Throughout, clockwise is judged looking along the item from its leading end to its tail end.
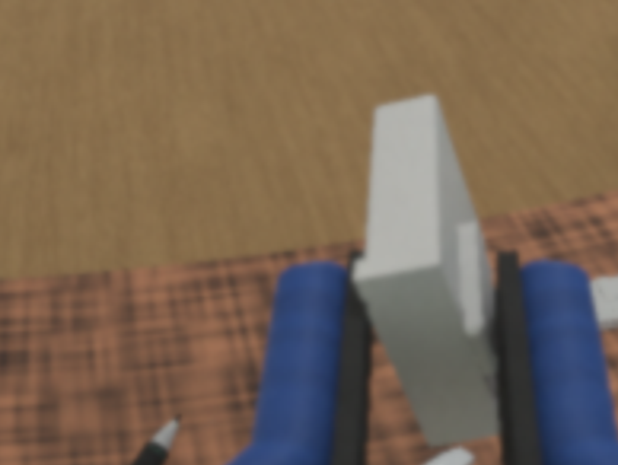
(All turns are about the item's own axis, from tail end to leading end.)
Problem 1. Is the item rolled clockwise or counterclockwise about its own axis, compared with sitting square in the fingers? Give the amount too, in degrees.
clockwise, 15.5 degrees
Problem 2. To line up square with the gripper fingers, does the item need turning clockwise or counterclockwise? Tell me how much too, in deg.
counterclockwise, 15.5 degrees
